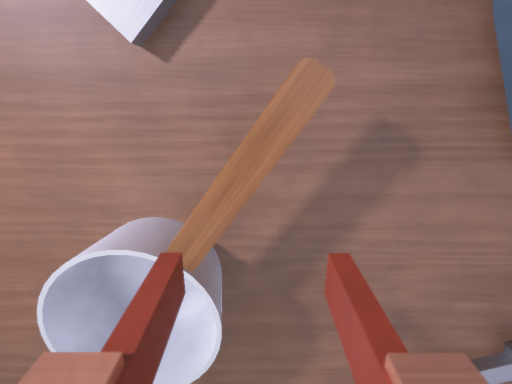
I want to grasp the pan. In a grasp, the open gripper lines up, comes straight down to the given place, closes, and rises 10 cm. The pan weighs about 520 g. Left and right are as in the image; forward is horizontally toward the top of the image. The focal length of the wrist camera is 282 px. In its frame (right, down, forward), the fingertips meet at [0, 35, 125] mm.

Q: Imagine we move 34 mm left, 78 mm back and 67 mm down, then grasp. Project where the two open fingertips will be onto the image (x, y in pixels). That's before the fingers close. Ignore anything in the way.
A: [169, 307] and [251, 307]

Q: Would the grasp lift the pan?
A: Yes
